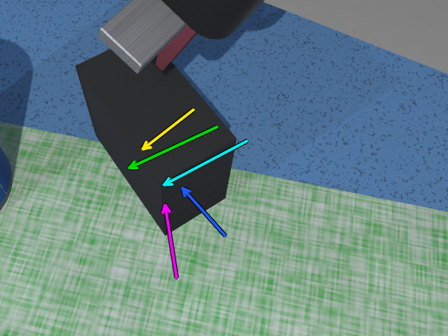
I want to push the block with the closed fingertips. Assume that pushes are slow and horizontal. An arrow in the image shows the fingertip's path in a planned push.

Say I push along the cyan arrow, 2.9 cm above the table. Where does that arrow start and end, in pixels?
From (246, 141) to (164, 184)

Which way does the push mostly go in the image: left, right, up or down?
left

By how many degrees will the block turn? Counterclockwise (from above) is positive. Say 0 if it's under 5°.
-39
